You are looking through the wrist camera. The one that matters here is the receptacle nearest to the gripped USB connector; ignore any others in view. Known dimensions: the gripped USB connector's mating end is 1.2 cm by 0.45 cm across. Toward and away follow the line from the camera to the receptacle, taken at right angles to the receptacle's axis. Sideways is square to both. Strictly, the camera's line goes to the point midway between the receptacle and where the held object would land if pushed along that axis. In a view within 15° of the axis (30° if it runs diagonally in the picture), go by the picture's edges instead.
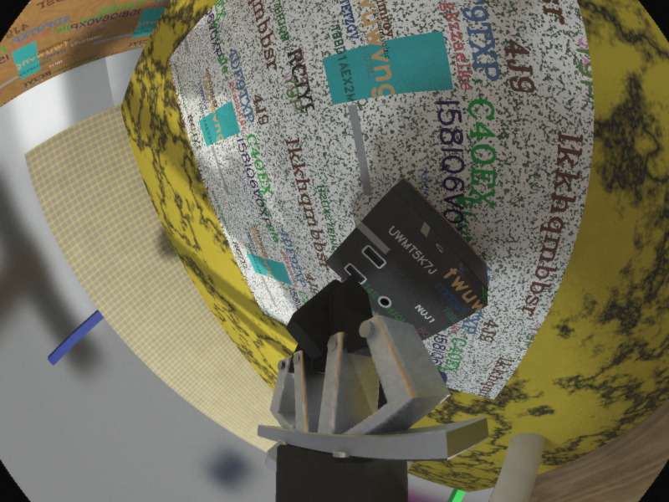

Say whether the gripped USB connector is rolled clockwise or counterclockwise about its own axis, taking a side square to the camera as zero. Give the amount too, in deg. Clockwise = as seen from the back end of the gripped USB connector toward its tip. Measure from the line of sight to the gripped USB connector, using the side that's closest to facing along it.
Clockwise, 10°
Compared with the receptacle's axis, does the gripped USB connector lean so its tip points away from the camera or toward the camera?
Away
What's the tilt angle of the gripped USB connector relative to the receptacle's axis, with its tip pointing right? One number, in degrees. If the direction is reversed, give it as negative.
5
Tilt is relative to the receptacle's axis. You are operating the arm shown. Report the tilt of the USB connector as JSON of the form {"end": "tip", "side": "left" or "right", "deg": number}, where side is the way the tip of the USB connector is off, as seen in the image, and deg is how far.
{"end": "tip", "side": "right", "deg": 5}
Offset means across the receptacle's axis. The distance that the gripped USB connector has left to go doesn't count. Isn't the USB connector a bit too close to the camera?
Yes
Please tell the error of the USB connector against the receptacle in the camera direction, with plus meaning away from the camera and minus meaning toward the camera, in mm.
-1.5 mm
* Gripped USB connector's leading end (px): [357, 286]
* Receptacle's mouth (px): [373, 257]
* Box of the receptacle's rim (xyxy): [363, 246, 384, 267]
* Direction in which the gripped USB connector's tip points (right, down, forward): [0.51, -0.36, 0.78]
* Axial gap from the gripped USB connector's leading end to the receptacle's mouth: 28.4 mm
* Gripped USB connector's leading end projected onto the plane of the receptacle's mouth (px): [378, 257]
